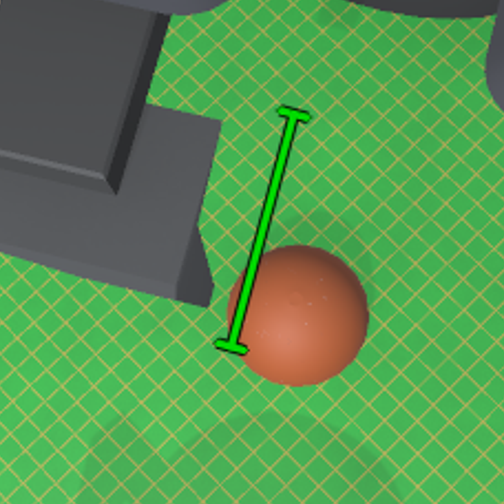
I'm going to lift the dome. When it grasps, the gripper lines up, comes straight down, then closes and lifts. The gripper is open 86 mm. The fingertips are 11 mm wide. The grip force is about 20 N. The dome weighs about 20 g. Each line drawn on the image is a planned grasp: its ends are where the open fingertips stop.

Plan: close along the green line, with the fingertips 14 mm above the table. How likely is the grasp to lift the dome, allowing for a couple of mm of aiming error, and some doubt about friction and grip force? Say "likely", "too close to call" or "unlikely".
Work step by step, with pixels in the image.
Open fingertips: (231, 346) and (294, 114)
Way in: clear.
The fingers overlap it by 8 mm from their tips.
They only catch its edge, so the first finger pushes it aside.
Answer: unlikely
